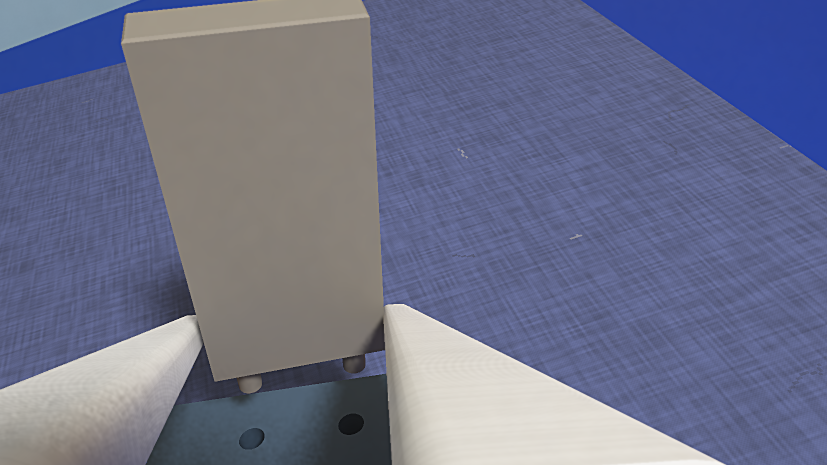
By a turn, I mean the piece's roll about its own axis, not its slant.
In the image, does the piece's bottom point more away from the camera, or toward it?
Away
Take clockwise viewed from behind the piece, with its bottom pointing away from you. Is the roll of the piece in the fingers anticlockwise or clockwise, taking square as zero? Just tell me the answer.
Anticlockwise
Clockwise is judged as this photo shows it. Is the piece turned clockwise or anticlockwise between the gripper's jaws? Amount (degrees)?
Anticlockwise, 9.6°
